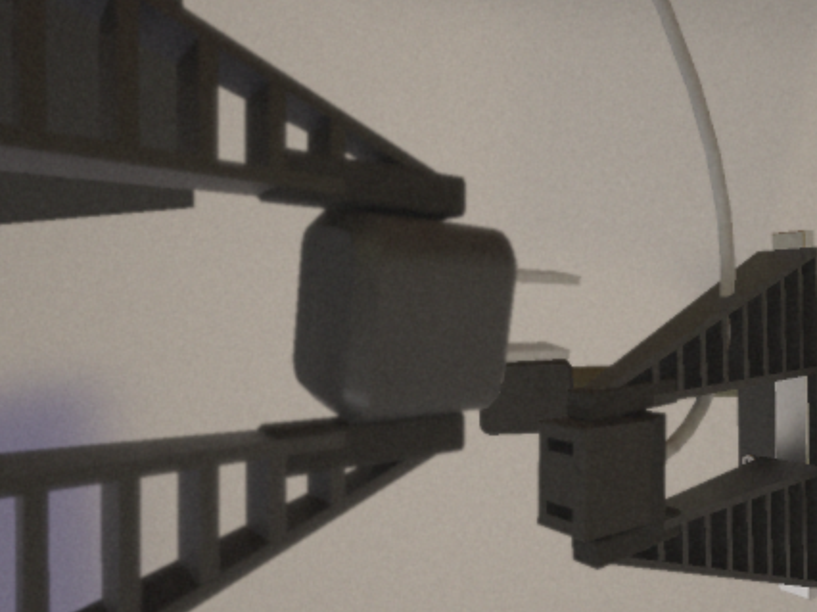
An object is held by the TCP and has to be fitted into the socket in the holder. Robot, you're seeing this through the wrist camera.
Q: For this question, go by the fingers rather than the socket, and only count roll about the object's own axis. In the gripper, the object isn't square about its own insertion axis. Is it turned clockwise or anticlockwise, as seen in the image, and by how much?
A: clockwise, 10.8°
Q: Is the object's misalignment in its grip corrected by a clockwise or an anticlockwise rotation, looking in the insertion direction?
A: Anticlockwise
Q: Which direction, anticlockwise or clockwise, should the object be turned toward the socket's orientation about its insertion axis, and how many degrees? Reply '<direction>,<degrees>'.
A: anticlockwise,10.8
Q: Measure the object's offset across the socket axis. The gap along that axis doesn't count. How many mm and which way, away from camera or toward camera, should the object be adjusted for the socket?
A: 15.7 mm away from the camera.
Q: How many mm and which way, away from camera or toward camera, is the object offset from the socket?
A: 15.7 mm toward the camera.
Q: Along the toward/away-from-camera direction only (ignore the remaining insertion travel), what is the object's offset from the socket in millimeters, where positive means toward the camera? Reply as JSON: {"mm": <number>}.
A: {"mm": 15.7}
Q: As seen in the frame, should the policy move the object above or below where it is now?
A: Below
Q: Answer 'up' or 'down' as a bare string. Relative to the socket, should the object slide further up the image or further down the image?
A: down
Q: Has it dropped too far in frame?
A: No
